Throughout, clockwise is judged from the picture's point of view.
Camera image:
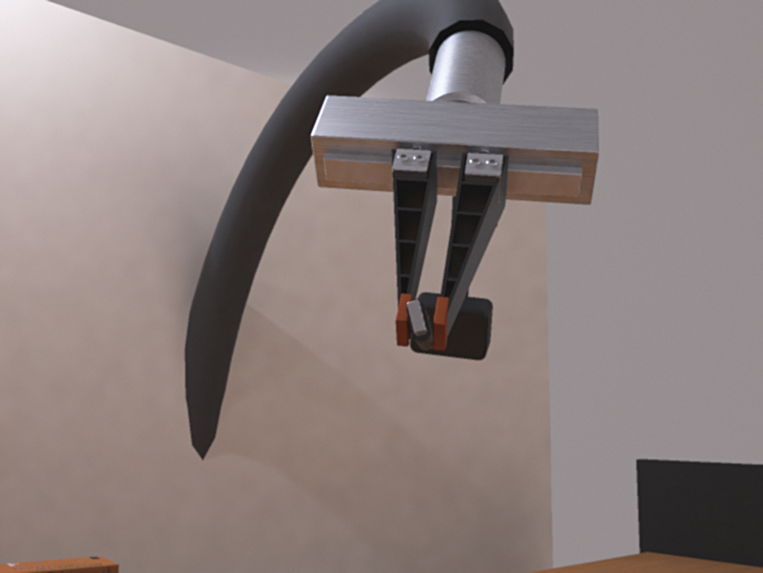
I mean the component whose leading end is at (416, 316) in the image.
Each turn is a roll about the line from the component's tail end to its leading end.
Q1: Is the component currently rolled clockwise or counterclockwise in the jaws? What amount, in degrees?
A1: counterclockwise, 19.9°
